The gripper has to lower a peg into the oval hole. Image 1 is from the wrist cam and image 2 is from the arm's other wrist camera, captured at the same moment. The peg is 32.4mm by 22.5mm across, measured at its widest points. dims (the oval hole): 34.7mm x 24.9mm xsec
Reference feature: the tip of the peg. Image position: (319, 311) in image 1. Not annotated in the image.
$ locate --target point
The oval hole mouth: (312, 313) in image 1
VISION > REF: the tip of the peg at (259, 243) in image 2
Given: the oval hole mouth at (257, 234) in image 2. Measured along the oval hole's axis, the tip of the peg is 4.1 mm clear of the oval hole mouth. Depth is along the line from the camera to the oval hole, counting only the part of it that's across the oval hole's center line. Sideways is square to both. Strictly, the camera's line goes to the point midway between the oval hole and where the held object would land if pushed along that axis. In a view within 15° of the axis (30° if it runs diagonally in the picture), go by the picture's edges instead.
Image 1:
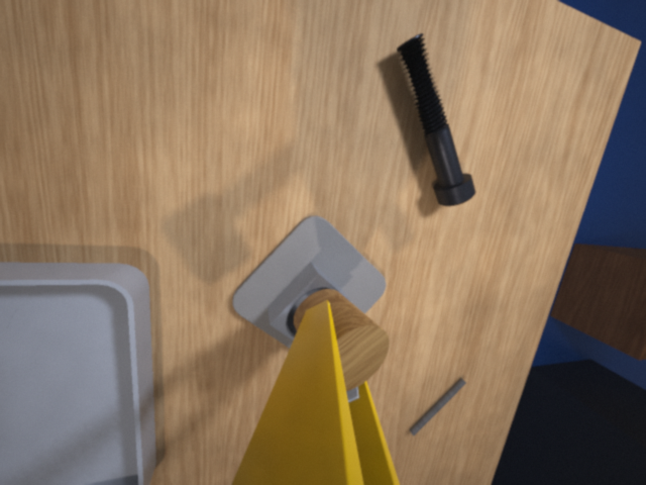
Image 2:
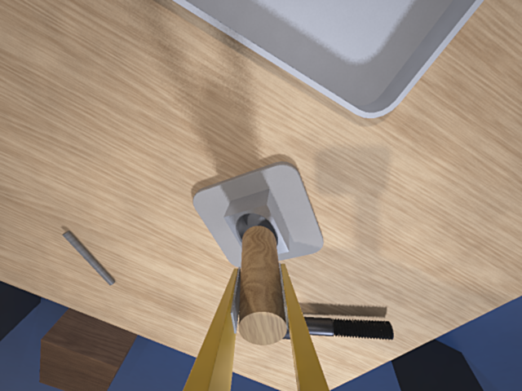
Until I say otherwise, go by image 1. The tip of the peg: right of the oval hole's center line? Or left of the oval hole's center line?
Right
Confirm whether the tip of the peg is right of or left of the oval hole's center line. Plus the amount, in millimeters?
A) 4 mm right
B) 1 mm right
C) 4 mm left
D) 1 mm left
A
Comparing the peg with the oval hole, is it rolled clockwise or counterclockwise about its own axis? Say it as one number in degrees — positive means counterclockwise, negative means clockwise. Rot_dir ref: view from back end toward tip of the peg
-17
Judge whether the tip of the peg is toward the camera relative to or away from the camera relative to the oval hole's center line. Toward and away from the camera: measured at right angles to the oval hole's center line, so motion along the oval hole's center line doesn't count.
Toward
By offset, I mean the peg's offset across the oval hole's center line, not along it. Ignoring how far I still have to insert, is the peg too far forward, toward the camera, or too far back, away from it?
It's too far forward.
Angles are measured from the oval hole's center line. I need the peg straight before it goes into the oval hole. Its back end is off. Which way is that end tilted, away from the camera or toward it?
Toward the camera.
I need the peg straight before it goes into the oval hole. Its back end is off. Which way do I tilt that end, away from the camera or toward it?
Away from the camera.
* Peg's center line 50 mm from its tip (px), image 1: (350, 353)
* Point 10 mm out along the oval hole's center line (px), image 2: (255, 245)
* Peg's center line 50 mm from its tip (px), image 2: (262, 320)
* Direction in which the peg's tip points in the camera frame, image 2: [-0.04, -0.57, 0.82]
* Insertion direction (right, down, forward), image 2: [0.12, -0.50, 0.86]
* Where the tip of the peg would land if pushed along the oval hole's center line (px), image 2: (260, 239)
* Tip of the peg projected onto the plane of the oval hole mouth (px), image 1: (317, 307)
